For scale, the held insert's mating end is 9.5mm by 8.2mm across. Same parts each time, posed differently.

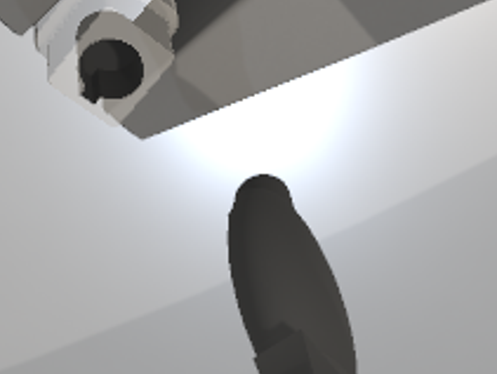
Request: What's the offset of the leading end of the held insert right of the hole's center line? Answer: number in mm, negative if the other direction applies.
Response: 17
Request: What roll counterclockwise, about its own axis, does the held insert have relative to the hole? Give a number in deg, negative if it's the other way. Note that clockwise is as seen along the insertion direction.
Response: -15
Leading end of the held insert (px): (262, 198)
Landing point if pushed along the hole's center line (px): (258, 185)

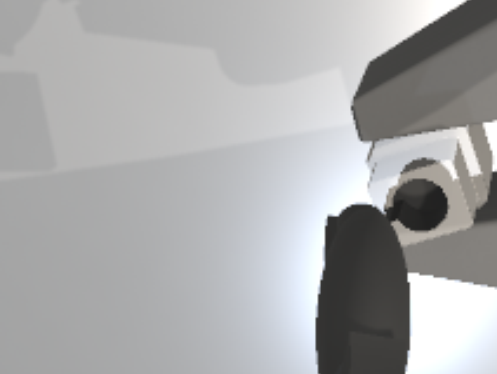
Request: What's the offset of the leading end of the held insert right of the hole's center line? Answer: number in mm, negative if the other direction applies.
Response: -7
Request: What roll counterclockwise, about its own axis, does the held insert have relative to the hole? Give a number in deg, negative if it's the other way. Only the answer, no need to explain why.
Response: -33
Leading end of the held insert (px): (361, 227)
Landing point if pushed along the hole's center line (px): (364, 218)

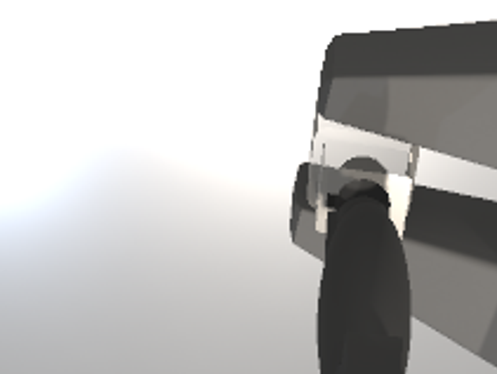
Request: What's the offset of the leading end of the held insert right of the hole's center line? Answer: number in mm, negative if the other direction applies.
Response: 0
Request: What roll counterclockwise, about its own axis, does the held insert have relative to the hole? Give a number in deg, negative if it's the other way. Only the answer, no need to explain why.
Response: 0
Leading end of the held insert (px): (363, 220)
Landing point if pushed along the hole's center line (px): (362, 205)

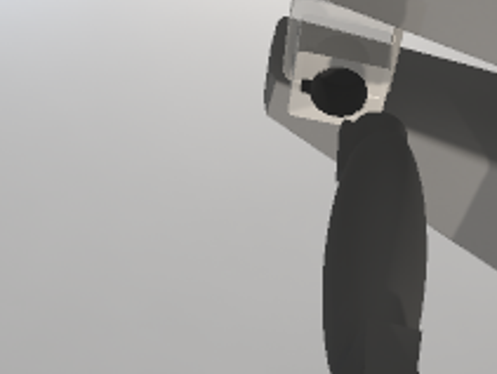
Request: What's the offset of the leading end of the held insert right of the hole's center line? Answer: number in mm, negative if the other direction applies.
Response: 6
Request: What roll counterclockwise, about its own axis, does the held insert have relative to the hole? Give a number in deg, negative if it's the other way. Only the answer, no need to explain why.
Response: -7
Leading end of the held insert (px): (377, 134)
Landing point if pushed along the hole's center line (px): (380, 86)

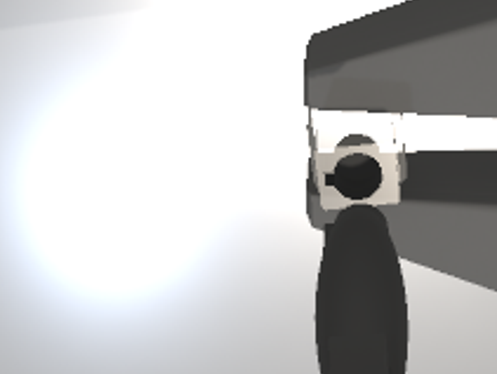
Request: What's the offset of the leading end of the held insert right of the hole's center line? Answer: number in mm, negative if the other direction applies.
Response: 0
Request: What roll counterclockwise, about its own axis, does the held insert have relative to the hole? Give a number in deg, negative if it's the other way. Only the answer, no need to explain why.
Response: -1
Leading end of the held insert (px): (360, 227)
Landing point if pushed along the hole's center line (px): (359, 149)

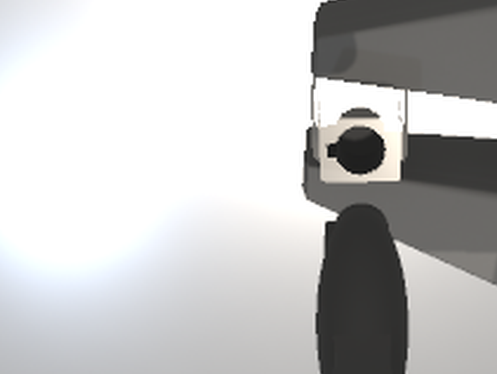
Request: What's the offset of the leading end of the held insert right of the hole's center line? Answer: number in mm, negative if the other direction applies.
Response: 0
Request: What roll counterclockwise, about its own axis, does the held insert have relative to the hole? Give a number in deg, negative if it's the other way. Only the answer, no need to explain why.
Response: 0
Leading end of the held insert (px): (361, 227)
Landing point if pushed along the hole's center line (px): (360, 150)

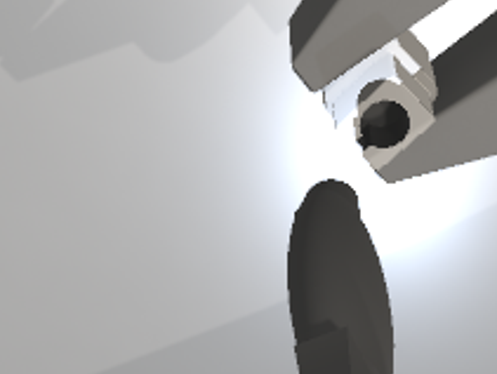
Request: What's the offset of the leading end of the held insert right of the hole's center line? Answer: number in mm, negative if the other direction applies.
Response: -10
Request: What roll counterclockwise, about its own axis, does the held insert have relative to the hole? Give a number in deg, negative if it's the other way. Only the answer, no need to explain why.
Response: -20
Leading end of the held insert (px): (331, 203)
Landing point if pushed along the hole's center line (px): (321, 106)

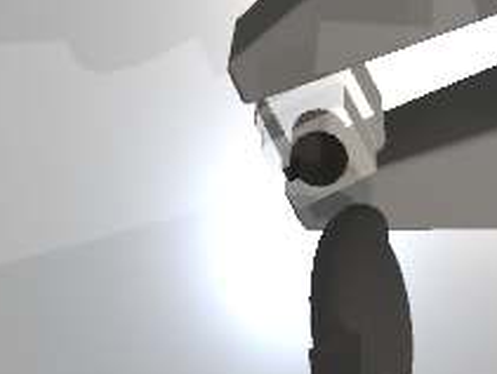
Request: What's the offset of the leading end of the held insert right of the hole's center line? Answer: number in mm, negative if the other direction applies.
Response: 6
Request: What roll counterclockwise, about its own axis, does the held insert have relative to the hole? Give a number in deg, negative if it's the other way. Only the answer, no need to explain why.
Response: -4
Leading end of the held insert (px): (360, 227)
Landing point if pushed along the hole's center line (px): (360, 226)
